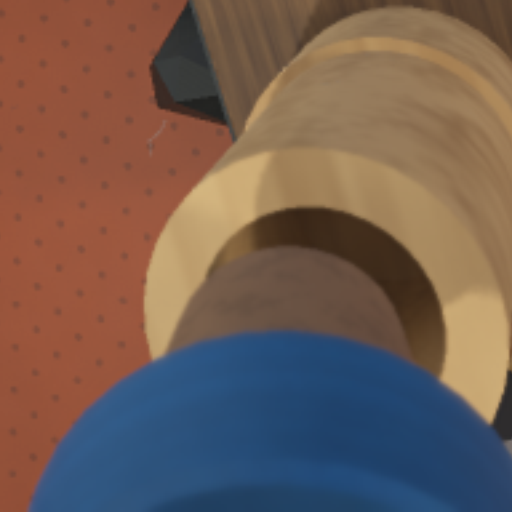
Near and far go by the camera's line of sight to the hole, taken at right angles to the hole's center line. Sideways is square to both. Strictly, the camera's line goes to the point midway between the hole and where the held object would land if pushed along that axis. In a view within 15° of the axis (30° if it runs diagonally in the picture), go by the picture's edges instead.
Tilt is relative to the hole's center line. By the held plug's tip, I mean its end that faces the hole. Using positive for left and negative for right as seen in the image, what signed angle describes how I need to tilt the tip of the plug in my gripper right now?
-12°
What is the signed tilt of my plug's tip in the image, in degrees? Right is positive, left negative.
-12°
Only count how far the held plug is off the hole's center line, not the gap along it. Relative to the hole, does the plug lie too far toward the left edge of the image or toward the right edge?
It lies too far toward the left edge.
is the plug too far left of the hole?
yes
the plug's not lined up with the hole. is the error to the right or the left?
to the left
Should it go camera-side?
No.
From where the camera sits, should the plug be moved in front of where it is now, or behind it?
behind
